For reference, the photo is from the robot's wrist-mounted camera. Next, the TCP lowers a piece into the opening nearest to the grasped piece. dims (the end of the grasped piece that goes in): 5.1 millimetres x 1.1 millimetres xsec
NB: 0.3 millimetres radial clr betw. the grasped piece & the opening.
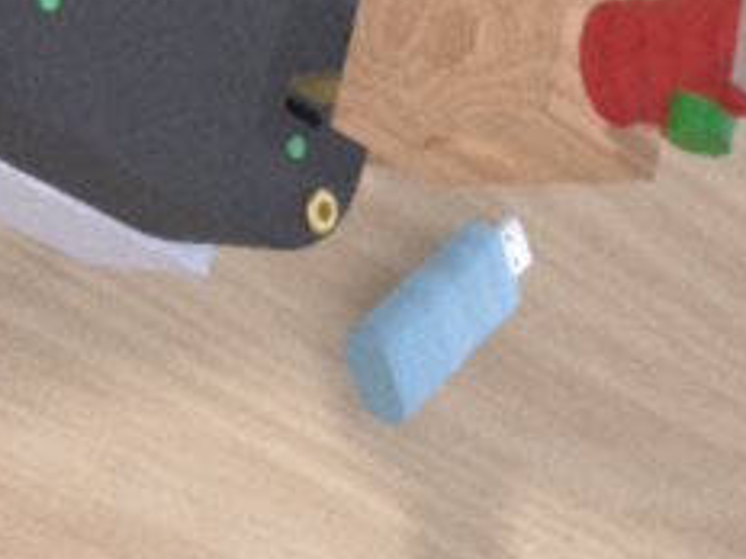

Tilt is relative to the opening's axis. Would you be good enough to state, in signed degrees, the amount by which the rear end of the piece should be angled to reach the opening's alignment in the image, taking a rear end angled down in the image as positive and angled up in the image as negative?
+4°
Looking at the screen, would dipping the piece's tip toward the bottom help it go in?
No
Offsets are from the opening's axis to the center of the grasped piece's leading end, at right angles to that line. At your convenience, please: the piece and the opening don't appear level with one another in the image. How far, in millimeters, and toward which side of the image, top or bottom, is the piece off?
Toward the top, 2.1 mm
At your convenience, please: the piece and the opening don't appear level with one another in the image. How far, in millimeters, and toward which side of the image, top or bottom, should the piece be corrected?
Toward the bottom, 2.1 mm
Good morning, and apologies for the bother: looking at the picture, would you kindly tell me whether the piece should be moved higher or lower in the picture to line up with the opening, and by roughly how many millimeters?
Lower, by 2.1 mm
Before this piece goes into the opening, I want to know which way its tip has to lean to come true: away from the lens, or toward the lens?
Toward the lens
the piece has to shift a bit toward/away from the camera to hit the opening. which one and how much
away, 3.0 mm
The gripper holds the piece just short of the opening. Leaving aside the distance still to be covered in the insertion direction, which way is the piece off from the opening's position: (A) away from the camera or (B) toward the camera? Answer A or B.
B
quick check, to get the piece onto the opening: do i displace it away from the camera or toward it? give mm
away from the camera, 3.0 mm
